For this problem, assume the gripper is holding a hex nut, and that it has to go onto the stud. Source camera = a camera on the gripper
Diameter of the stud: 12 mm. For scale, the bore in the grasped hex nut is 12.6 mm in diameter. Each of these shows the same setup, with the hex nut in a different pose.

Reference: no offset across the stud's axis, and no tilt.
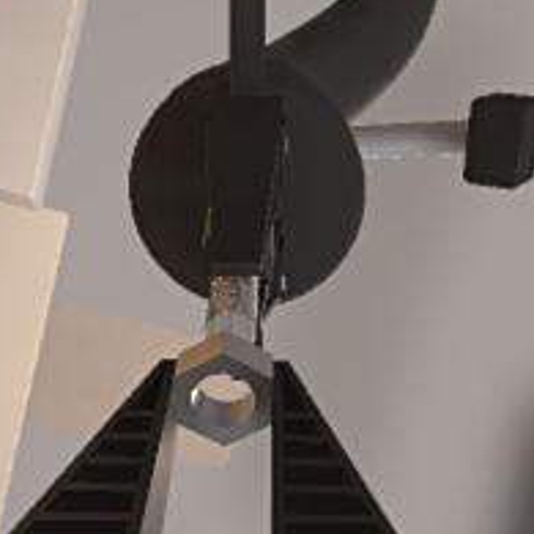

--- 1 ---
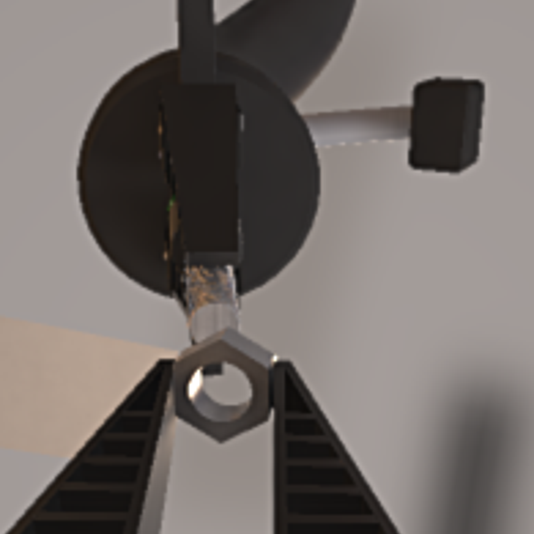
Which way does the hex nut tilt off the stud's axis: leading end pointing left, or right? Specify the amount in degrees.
12 deg right
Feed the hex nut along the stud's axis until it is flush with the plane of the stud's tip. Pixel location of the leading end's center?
(225, 343)

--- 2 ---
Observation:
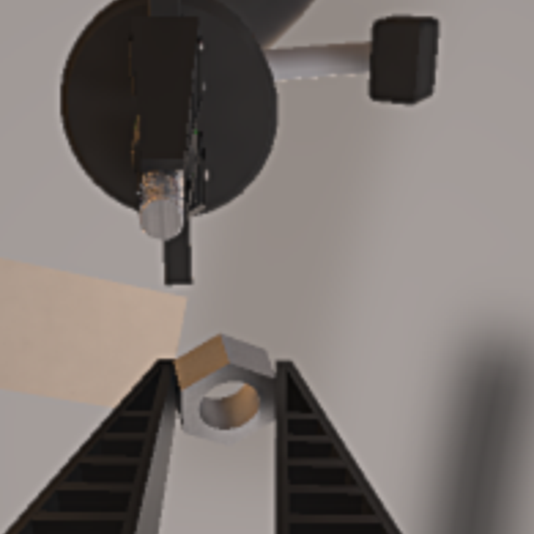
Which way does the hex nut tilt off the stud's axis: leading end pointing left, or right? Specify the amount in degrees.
9 deg left
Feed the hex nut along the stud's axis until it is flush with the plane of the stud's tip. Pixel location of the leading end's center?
(211, 237)

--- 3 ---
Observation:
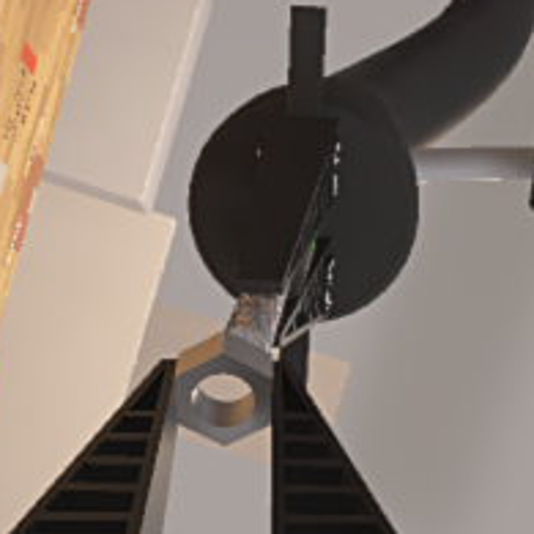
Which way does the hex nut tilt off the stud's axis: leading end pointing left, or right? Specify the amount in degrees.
7 deg left
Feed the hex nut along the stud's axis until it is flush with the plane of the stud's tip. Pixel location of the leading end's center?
(243, 328)

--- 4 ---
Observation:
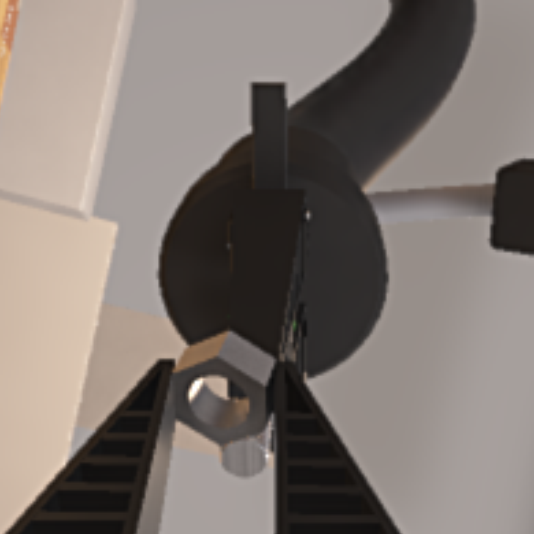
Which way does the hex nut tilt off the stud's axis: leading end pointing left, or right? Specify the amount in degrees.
9 deg right
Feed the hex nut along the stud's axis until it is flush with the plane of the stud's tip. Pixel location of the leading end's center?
(235, 352)

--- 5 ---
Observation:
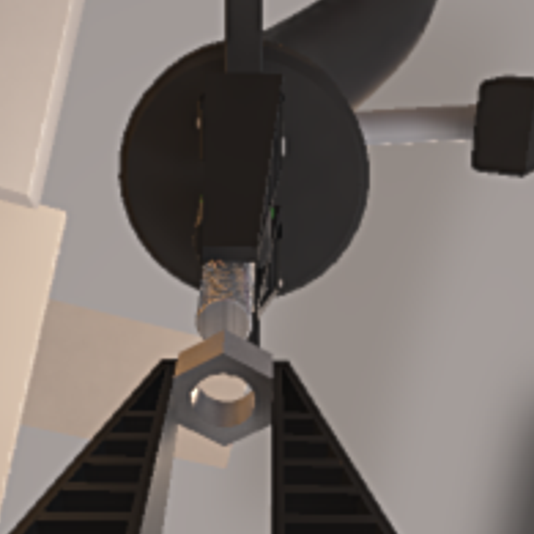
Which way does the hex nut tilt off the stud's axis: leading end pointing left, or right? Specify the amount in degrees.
0 deg
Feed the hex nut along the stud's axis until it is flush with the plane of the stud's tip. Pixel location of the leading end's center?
(227, 365)

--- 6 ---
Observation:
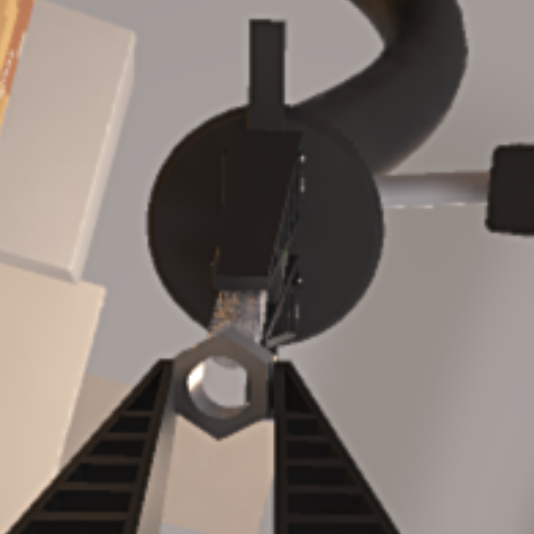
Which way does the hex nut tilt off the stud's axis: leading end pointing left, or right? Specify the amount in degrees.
9 deg right
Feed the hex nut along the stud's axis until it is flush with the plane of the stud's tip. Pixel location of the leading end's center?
(234, 356)

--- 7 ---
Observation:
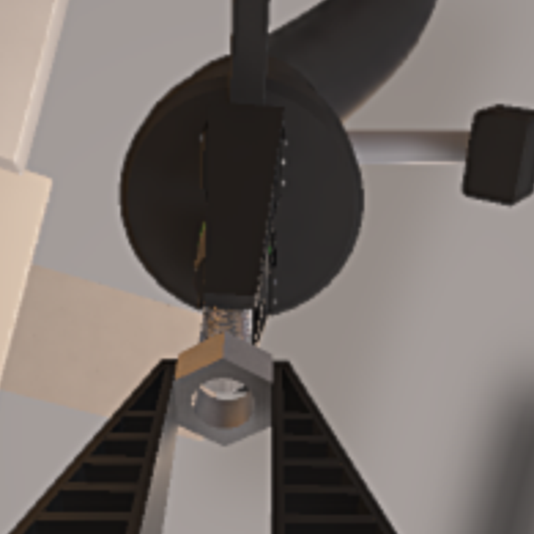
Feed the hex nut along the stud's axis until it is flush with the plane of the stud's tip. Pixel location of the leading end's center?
(227, 356)
